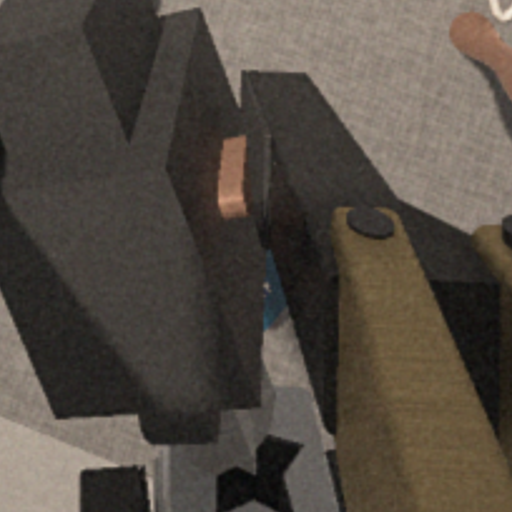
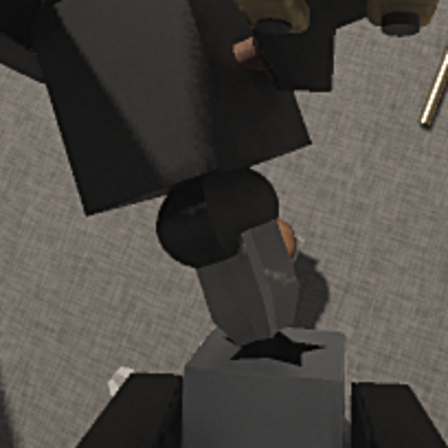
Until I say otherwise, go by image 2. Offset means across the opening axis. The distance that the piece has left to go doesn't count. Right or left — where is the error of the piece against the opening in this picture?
Left
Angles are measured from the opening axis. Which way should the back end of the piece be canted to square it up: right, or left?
It should be canted right.
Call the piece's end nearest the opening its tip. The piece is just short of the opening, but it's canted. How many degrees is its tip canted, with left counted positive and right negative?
-22°
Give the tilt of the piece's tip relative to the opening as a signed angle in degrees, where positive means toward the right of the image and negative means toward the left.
+22°
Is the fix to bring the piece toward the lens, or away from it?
Toward the lens, 1.0 mm.
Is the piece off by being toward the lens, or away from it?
Away from the lens, 1.0 mm.
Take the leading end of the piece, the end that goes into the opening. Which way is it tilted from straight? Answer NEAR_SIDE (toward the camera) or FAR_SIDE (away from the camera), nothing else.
NEAR_SIDE
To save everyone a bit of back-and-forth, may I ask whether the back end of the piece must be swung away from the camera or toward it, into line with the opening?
Toward
